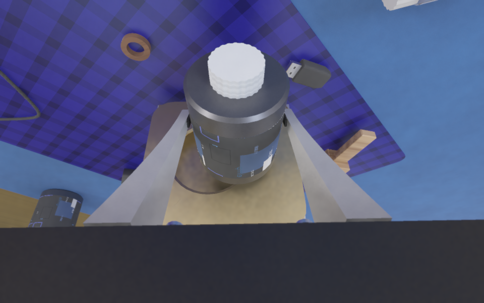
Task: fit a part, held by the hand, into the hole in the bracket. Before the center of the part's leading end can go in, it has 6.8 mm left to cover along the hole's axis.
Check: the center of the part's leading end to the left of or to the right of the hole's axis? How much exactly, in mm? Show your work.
Leading end at (237, 151), hole at (210, 156)
Gap along the axis ≈ 6.8 mm
Pushed straight in, it lands at (237, 155)
Its miss has a component of 27.2 px right
Scale that way ≈ 1.26 px/mm
Offset = 27.2 / 1.26 = 21.6 mm
Answer: Right, 21.6 mm
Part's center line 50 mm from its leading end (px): (236, 108)
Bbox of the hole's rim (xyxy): [171, 126, 247, 191]
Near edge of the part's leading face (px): (241, 182)
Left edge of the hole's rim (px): (171, 159)
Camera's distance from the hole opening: 21.9 cm
